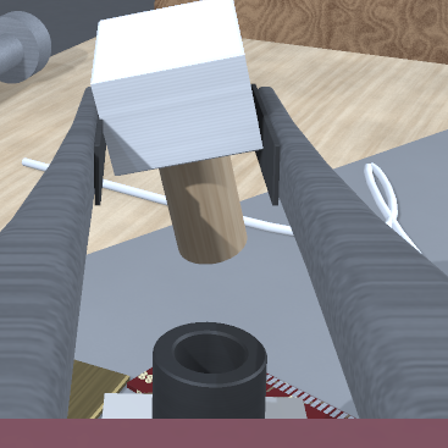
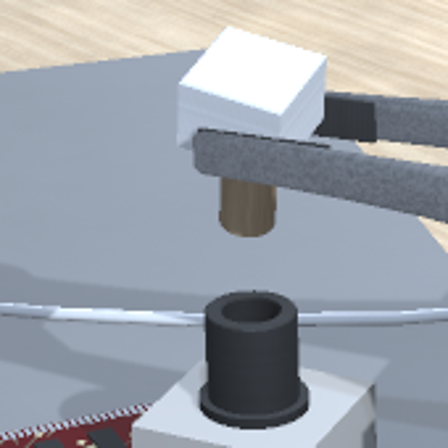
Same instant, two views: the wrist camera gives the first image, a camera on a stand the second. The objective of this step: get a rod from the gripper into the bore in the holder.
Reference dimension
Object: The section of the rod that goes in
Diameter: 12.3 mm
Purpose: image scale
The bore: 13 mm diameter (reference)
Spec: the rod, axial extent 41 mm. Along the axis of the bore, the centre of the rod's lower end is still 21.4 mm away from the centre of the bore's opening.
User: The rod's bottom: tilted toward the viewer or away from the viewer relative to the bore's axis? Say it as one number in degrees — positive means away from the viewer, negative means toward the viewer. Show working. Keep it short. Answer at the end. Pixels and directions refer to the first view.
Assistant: If it were straight, the rod would be seen about 64° from end-on
It's seen about 54° from end-on
Its rear end leans 64 - 54 = 10° toward the viewer, so its bottom points away from the viewer
Answer: +10
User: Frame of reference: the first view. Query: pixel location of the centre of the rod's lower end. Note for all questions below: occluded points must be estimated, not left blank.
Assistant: (212, 241)
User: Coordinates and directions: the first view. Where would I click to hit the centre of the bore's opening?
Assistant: (209, 351)
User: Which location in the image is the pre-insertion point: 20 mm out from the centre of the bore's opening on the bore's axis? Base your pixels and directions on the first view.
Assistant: (212, 249)
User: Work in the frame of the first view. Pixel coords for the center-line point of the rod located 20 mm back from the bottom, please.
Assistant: (190, 144)
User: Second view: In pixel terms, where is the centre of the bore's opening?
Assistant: (250, 309)
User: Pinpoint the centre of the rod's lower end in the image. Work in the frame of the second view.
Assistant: (247, 219)
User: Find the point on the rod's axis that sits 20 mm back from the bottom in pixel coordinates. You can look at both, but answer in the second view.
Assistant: (250, 146)
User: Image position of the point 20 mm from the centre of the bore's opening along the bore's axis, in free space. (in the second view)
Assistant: (247, 225)
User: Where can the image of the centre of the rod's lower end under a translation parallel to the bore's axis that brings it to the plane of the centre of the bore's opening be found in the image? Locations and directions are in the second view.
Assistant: (250, 309)
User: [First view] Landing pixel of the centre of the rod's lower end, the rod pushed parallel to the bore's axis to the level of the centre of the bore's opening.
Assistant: (209, 351)
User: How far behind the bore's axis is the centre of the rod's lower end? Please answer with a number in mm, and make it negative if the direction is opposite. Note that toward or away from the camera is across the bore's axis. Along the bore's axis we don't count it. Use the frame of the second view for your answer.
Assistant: 0.0
